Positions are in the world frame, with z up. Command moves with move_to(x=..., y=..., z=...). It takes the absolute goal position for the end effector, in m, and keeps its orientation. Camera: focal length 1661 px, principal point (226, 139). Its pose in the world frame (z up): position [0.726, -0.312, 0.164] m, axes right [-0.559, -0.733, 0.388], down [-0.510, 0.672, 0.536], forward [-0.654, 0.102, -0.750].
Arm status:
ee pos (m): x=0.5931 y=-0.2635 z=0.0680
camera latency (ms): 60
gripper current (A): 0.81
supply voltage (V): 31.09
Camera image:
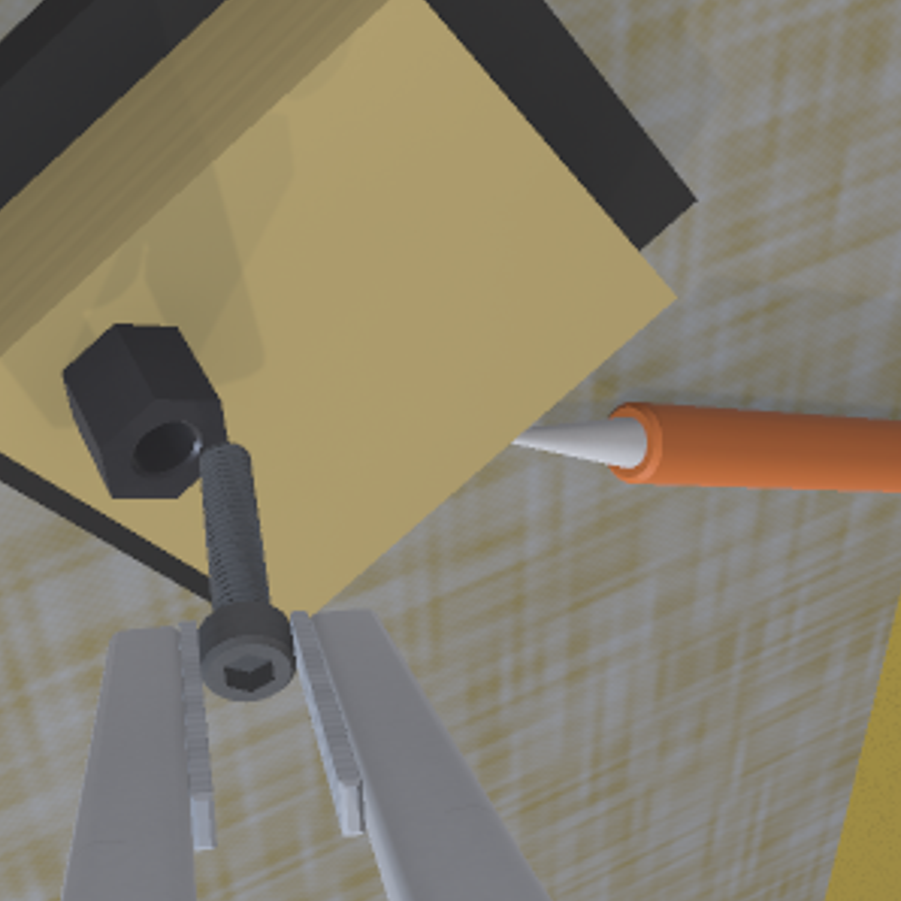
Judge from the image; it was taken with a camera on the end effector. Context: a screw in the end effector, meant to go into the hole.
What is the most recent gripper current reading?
0.81 A
